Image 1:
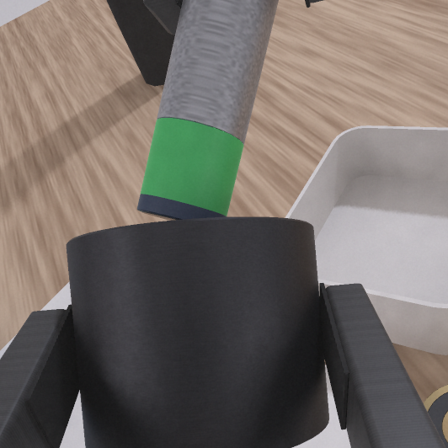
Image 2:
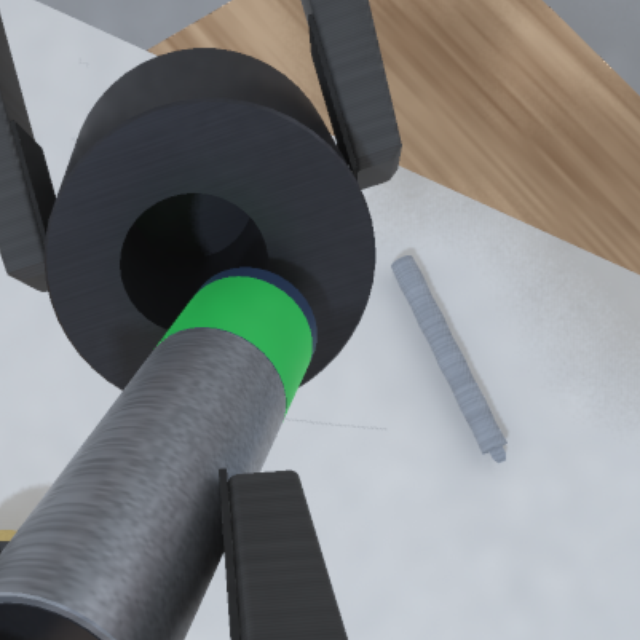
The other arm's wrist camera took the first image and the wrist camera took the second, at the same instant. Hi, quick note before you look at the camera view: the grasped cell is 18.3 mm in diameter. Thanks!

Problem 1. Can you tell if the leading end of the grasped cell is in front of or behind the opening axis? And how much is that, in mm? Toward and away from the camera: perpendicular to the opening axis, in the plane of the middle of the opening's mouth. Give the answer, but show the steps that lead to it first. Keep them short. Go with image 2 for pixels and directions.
Image 2: leading end at (253, 328), opening at (194, 267)
Image 1: leading end at (180, 222), opening at (202, 235)
Let g be the gap along the axis, d the offset away from image 2's camera, and s the offset to the right in image 2
s ≈ 7.1 mm
In image 2 it looks 8.6 mm out along the axis: 0.37 g + 0.93 d - 0.07 s = 8.6
In image 1 it looks 3.2 mm out along the axis: 0.99 g - 0.12 d - 0.04 s = 3.2
Solving: g = 4.5 mm, d = 8.0 mm
So: 8.0 mm behind
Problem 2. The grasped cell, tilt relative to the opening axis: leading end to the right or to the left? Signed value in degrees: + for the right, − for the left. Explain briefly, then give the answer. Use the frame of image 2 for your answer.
Leading end at (253, 328)
50 mm back along its center line: (115, 561)
If it were straight, that would be at (291, 563)
The difference has a component of 176.4 px to the left
At about 10.62 px/mm, that's 176.4 / 10.62 = 16.6 mm
Its tail end leans asin(16.6 / 50) = 19° that way, so its leading end points to the right
So: 19
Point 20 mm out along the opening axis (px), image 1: (192, 129)
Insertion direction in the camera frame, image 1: [0.09, 1.00, 0.03]
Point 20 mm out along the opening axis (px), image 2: (197, 330)
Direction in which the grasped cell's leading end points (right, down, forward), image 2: [0.30, -0.56, 0.77]
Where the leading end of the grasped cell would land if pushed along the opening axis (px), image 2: (250, 314)
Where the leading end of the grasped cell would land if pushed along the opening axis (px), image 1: (182, 243)
